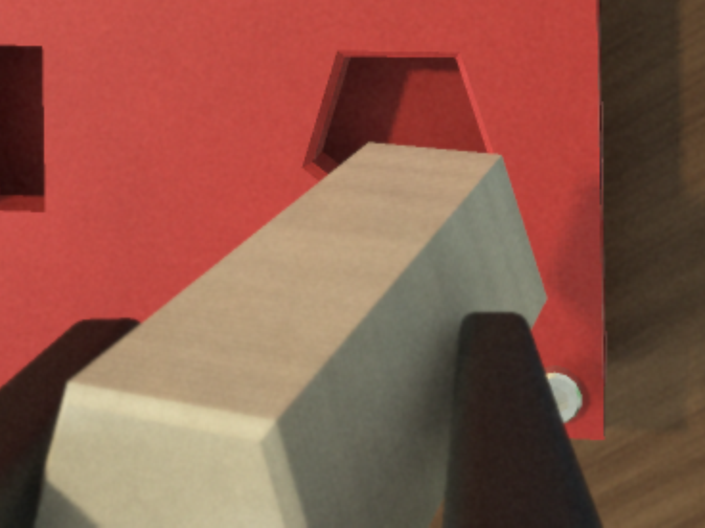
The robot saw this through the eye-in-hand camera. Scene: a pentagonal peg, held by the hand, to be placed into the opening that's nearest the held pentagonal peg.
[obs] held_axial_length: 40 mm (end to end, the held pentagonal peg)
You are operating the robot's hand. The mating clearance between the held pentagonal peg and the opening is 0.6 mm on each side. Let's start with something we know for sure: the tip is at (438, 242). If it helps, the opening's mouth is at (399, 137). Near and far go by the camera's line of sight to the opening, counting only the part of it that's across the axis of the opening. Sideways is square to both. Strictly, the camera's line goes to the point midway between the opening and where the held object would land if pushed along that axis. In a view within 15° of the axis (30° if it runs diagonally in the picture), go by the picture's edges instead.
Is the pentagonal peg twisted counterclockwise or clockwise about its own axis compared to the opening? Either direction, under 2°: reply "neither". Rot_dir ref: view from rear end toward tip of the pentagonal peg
neither

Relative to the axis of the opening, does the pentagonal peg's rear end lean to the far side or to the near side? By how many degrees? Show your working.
Tip at (438, 242)
30 mm back along its center line: (266, 450)
If it were straight, that would be at (347, 461)
The difference has a component of 39.2 px to the far side
At about 15.52 px/mm, that's 39.2 / 15.52 = 2.5 mm
Its rear end leans asin(2.5 / 30) = 5° that way, so its tip points to the near side
Answer: Far side, 5°

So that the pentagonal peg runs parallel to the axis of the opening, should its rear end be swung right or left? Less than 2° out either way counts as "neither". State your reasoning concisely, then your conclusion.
Tip at (438, 242)
30 mm back along its center line: (266, 450)
If it were straight, that would be at (347, 461)
The difference has a component of 76.6 px left
At about 16.35 px/mm, that's 76.6 / 16.35 = 4.7 mm
Its rear end leans asin(4.7 / 30) = 9° that way, so its tip points right
Answer: Right

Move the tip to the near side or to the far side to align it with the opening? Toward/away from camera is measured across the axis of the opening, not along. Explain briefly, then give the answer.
Tip at (438, 242), opening at (399, 137)
Gap along the axis ≈ 28.1 mm
Pushed straight in, it lands at (482, 136)
Its miss has a component of 41.9 px to the near side
Scale that way ≈ 8.19 px/mm
Offset = 41.9 / 8.19 = 5.1 mm
Answer: Far side

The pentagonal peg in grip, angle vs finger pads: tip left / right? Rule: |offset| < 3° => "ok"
Right

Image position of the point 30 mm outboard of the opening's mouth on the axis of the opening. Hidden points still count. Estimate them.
(325, 251)
